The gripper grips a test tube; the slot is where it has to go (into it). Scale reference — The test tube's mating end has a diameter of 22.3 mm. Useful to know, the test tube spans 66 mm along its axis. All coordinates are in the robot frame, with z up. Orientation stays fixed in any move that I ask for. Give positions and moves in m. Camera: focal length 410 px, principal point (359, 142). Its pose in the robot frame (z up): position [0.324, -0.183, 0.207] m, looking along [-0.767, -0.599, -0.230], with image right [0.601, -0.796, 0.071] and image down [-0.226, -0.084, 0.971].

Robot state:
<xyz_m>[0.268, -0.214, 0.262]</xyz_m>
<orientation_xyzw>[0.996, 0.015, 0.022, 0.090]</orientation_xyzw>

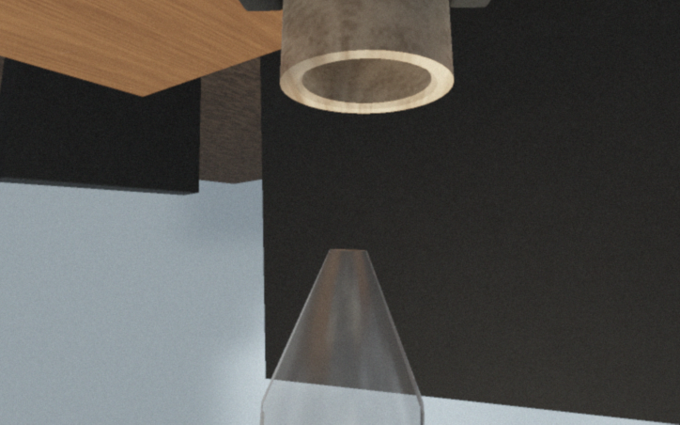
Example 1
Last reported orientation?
[0.996, 0.015, 0.022, 0.090]

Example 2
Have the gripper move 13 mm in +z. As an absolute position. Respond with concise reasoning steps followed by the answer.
Now at [0.268, -0.214, 0.262]
Move by [0.000, 0.000, 0.013]
x: 0.268 + 0.000 = 0.268
y: -0.214 + 0.000 = -0.214
z: 0.262 + 0.013 = 0.275
So: [0.268, -0.214, 0.275]
